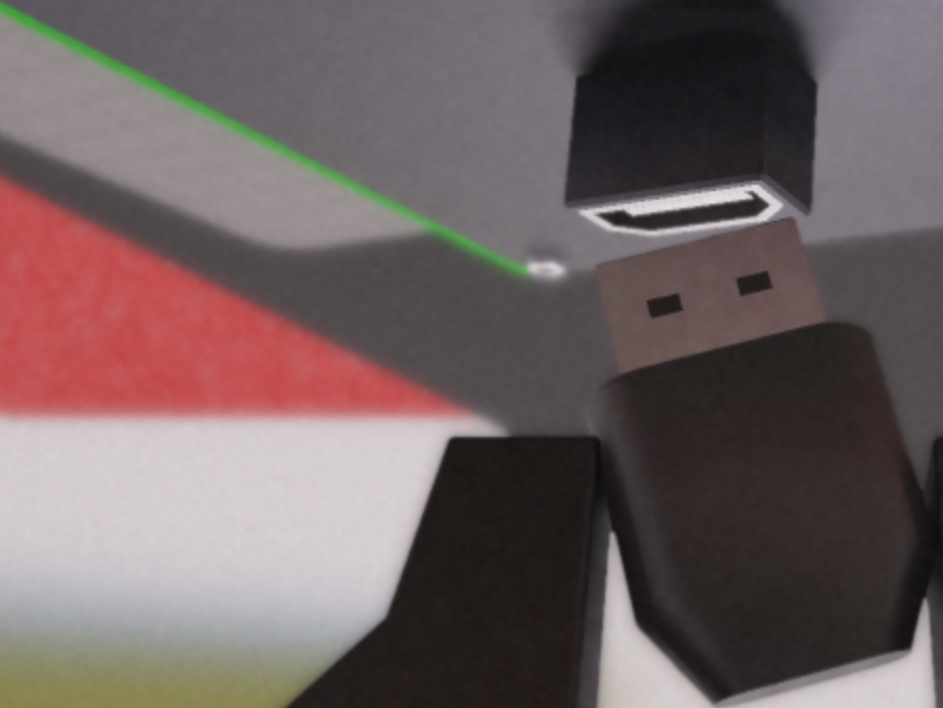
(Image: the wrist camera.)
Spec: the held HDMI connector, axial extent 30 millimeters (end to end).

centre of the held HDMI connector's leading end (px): (696, 253)
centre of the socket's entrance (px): (686, 213)
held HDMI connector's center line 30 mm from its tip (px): (812, 678)
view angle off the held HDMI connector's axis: 65°
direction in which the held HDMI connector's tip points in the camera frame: [-0.26, -0.90, 0.34]
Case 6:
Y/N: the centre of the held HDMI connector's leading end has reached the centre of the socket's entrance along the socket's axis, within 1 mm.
no
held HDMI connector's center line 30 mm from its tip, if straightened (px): (664, 698)
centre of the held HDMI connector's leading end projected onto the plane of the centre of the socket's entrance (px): (703, 151)
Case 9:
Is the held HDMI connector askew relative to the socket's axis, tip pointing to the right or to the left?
left
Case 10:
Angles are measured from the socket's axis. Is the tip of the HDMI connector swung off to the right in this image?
No.
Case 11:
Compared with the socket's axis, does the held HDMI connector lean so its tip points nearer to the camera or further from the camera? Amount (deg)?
further, 8°
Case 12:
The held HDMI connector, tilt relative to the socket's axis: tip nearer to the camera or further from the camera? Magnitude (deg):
further, 8°
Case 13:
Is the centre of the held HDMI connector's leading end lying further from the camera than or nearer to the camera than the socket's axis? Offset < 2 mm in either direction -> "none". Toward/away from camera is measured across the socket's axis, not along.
nearer
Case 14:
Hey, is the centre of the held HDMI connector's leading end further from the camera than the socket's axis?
no
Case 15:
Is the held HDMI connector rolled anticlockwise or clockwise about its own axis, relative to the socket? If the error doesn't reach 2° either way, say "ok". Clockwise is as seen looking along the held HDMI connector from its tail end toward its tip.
clockwise
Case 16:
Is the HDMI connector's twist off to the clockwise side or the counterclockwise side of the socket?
clockwise
